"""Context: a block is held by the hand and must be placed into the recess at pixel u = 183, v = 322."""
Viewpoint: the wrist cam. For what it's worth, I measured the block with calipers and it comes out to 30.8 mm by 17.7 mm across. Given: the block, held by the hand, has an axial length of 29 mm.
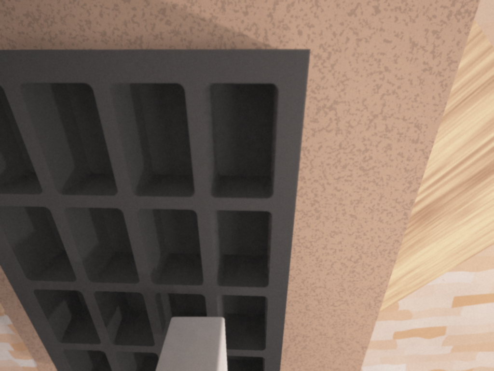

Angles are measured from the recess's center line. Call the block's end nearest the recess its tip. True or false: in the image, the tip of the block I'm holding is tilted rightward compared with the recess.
False

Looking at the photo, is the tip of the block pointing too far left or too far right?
It's pointing too far left.

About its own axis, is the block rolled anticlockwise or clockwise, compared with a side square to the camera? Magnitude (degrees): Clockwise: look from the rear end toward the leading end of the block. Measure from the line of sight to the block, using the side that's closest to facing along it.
Anticlockwise, 10°

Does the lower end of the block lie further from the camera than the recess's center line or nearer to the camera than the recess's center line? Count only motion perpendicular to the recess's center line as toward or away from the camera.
Nearer

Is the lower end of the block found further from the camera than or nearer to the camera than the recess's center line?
Nearer
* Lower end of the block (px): (201, 345)
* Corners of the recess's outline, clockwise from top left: (153, 292), (204, 294), (210, 348), (165, 346)
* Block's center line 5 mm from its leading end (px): (198, 360)
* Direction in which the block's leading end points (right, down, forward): [0.00, -0.43, 0.90]
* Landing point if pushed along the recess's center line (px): (207, 317)
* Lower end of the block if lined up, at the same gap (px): (175, 351)
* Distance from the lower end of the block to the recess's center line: 10 mm
